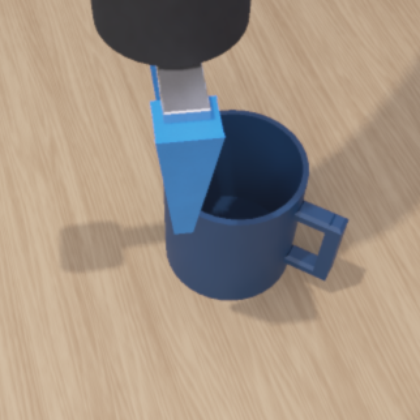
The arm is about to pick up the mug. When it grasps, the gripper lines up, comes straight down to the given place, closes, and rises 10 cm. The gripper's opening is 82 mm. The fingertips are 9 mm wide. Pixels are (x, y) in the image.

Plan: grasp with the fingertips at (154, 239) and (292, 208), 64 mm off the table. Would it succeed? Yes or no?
No
